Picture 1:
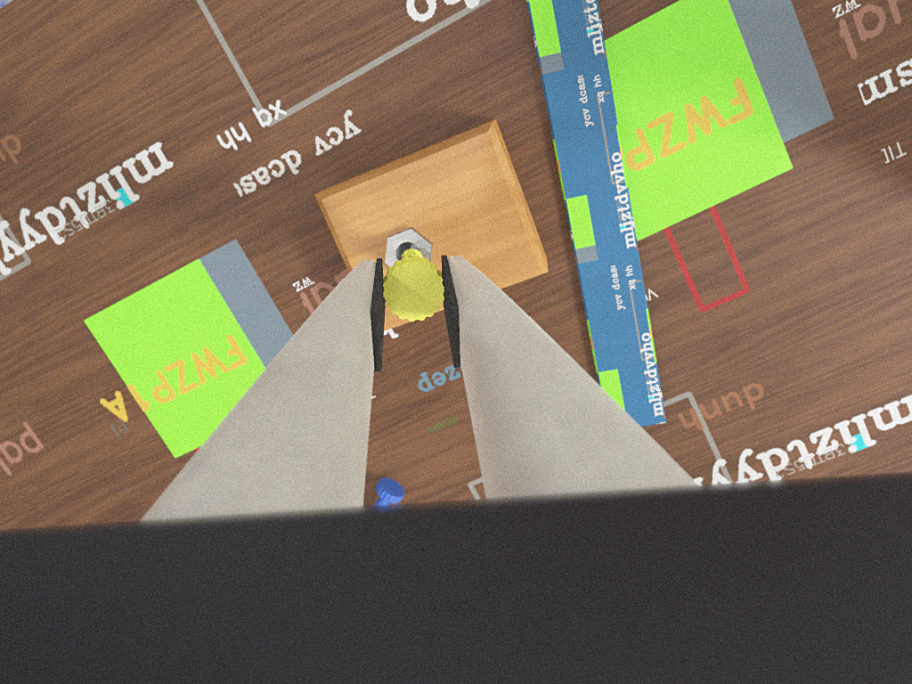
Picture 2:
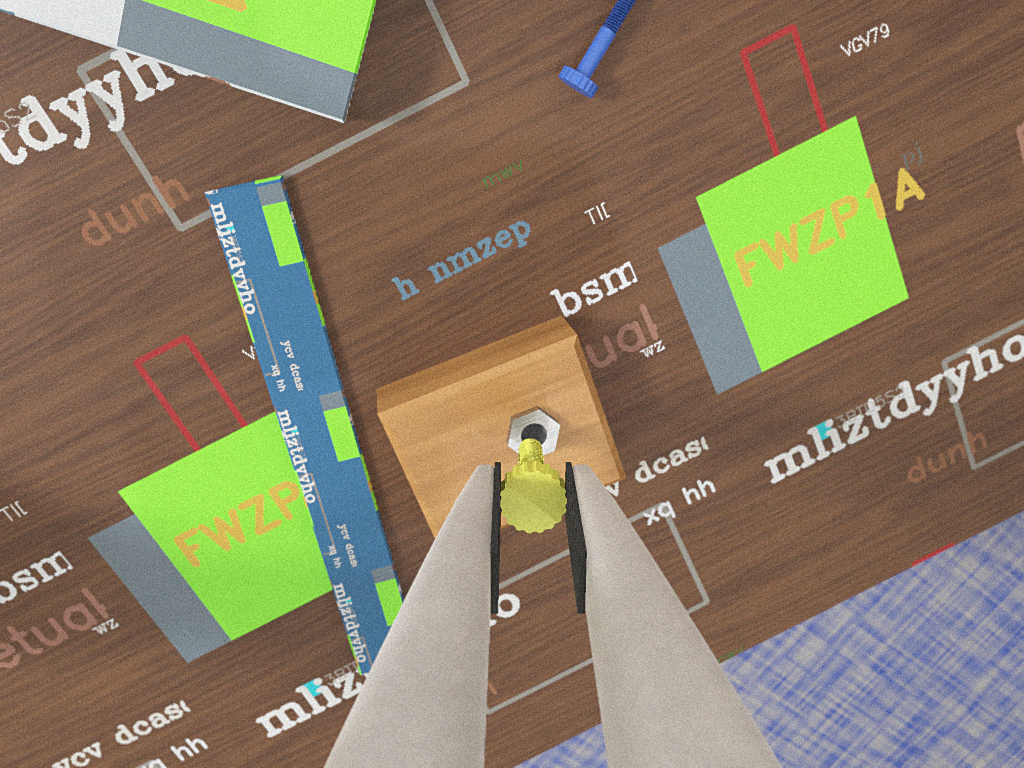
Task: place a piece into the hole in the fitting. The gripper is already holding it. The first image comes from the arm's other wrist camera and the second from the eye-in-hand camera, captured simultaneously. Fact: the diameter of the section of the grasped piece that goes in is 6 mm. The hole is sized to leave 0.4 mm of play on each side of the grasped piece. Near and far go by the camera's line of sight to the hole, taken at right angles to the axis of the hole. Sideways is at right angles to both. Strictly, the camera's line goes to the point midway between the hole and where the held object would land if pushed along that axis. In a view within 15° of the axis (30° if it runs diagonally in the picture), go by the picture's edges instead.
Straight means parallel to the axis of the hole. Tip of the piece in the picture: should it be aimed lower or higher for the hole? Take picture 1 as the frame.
lower
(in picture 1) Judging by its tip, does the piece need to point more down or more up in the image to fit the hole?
down
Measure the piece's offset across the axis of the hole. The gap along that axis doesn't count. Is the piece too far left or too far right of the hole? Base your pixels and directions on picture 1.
right
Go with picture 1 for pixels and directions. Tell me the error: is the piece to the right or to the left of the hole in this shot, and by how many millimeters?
To the right, 2.4 millimeters
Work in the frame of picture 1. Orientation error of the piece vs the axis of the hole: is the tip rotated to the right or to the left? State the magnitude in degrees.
9° left
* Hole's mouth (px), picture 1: [407, 253]
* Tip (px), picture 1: [412, 259]
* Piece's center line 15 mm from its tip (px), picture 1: [413, 274]
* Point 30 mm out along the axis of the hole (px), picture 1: [388, 279]
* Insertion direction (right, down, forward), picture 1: [0.09, -0.31, 0.94]
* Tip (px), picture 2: [530, 449]
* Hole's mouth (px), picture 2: [534, 435]
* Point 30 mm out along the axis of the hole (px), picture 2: [559, 489]
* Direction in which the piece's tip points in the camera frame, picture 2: [0.00, -0.30, 0.95]
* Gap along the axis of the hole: 7.8 mm
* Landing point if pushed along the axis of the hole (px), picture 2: [524, 436]
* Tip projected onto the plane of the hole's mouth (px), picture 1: [416, 253]
